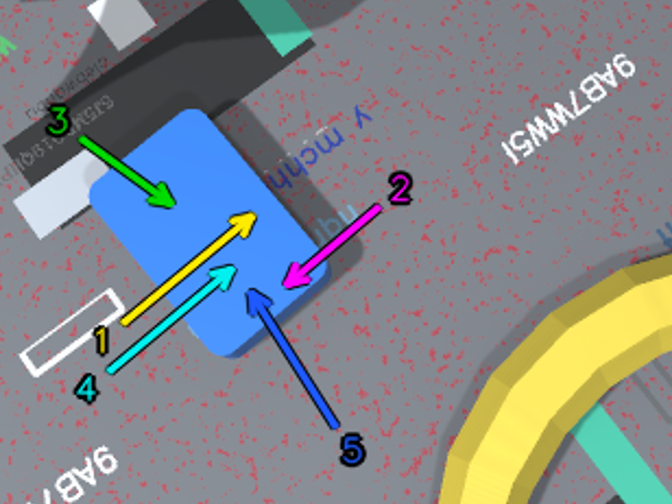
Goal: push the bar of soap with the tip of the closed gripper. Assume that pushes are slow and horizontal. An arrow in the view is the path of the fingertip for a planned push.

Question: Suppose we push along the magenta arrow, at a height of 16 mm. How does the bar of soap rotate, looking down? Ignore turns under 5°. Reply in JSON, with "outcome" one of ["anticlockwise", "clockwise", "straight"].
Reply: {"outcome": "clockwise"}
